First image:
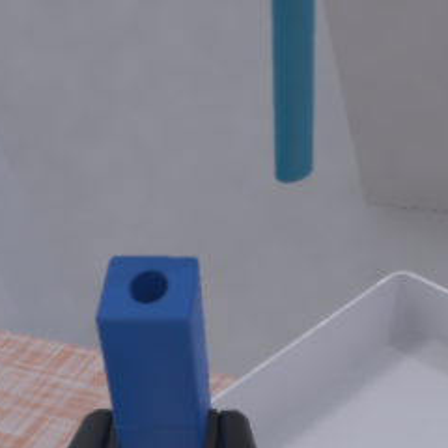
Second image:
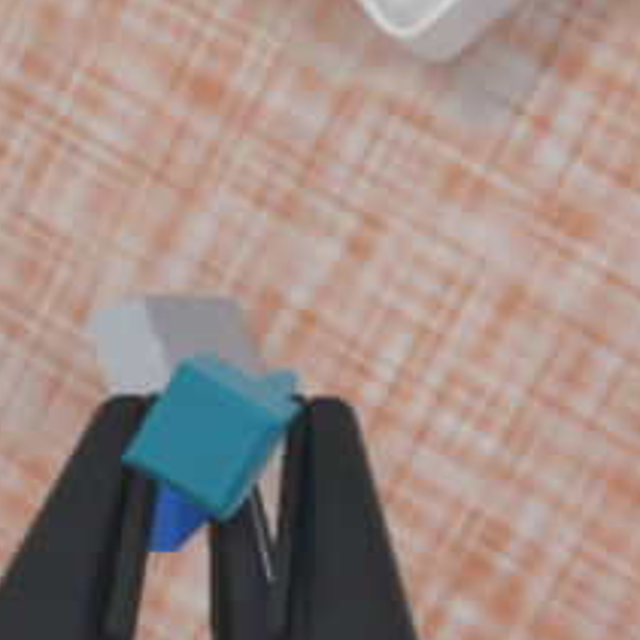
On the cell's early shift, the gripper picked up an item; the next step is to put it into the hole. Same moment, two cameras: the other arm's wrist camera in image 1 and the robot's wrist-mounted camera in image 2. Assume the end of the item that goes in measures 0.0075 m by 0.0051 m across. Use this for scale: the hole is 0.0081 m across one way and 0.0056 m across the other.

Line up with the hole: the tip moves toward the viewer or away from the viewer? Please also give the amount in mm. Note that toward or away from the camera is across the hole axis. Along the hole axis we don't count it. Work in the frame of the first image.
12.2 mm toward
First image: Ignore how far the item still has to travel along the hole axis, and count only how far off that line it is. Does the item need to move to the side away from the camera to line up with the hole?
No
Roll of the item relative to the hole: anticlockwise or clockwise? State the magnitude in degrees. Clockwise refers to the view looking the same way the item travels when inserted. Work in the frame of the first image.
31° clockwise
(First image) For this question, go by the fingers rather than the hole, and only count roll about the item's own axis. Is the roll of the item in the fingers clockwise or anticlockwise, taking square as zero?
Clockwise
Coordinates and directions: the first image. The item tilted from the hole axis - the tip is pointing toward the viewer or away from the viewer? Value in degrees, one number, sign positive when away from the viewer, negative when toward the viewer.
0
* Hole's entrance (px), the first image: [148, 286]
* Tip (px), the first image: [294, 170]
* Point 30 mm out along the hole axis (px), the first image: [122, 88]
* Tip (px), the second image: [276, 395]
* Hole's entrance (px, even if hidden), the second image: [128, 494]
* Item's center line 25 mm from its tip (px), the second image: [252, 409]
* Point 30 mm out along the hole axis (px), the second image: [77, 526]
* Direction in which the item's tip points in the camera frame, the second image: [-0.04, -0.12, 0.99]
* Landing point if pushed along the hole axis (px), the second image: [285, 390]
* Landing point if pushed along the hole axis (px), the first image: [294, 232]
